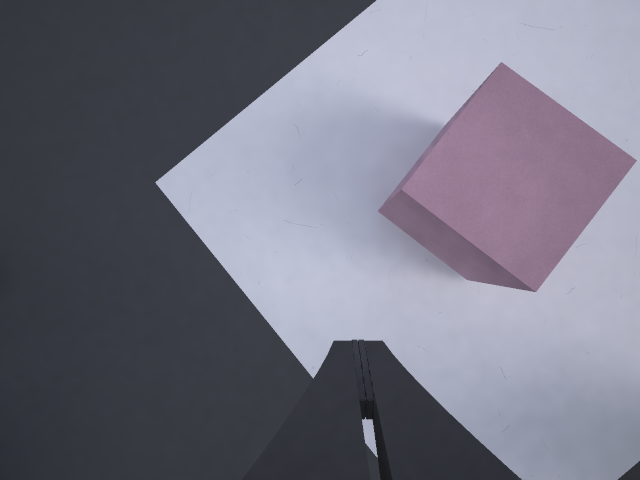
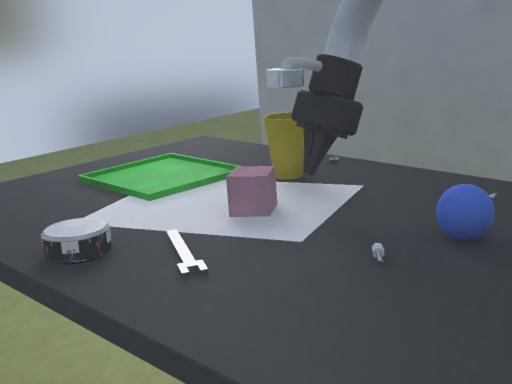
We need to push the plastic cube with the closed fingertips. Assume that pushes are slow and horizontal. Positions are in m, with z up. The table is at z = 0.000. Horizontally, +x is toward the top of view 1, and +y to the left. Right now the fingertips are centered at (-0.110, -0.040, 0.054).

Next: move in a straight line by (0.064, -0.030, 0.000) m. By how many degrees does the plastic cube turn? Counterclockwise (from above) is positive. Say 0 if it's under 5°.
-23

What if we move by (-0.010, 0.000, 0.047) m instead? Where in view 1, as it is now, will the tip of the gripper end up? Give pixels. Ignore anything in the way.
(376, 452)

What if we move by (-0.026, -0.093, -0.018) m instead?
(586, 403)

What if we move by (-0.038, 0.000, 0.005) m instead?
(359, 465)

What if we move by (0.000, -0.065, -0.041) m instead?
(487, 325)

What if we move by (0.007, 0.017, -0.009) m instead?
(310, 323)

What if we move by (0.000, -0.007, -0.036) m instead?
(366, 326)

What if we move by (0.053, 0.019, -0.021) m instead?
(309, 209)

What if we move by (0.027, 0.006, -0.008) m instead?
(341, 270)
